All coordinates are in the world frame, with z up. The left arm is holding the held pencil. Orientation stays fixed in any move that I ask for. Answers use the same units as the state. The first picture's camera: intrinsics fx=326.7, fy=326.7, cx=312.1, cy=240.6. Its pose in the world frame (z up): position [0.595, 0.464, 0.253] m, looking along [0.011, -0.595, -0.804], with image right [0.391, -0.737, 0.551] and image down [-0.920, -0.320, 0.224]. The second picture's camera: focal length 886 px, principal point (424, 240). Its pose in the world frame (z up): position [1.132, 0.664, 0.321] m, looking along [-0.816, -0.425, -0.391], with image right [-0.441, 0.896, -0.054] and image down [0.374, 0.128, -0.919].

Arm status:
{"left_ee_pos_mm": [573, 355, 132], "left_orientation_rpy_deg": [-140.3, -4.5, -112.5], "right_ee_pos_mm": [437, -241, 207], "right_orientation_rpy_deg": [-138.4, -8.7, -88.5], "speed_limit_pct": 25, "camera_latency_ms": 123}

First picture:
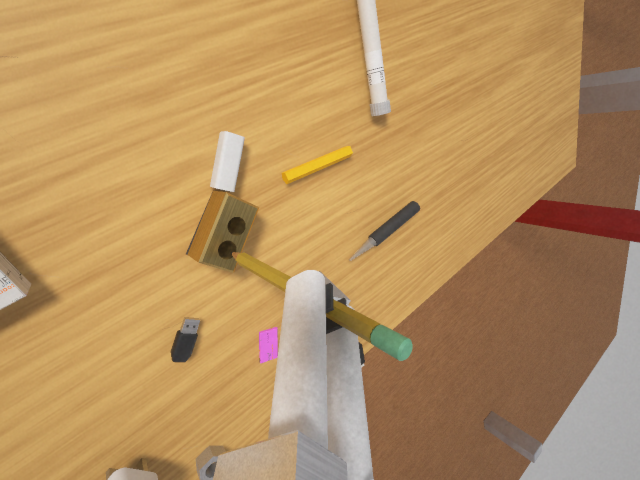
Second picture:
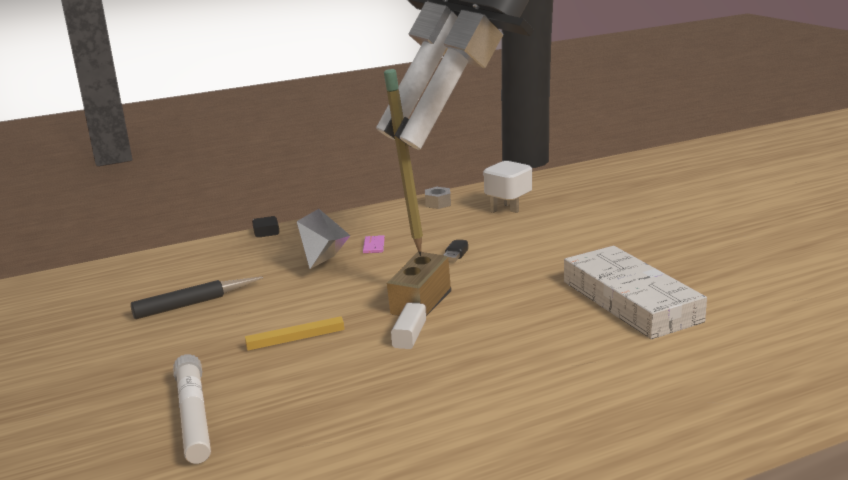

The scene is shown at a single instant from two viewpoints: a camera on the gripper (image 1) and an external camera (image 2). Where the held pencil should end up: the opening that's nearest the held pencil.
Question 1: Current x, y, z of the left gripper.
[573, 355, 132]

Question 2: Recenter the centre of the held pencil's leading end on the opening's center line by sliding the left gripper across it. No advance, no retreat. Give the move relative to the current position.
[1, 2, 0]

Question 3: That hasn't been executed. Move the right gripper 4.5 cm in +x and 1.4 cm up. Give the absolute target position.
[482, -241, 221]
